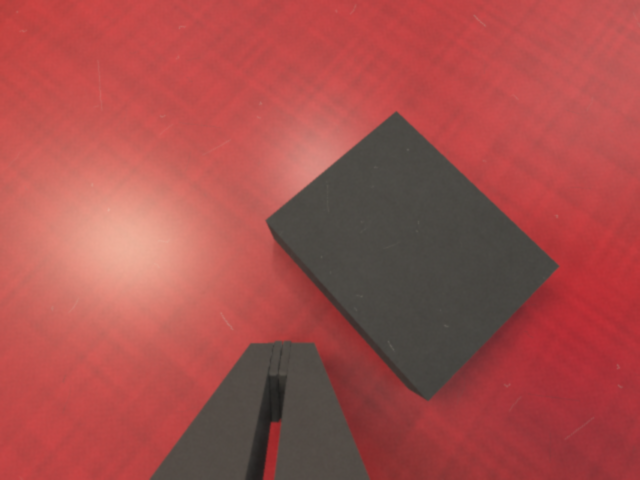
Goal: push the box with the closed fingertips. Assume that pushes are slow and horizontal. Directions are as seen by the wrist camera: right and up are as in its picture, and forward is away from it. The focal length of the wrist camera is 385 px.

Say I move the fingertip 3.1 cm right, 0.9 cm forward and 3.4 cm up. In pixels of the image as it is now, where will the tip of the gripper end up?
(383, 247)

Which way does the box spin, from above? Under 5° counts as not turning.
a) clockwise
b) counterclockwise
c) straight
a

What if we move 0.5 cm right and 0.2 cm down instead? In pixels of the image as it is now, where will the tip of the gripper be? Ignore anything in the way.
(298, 368)
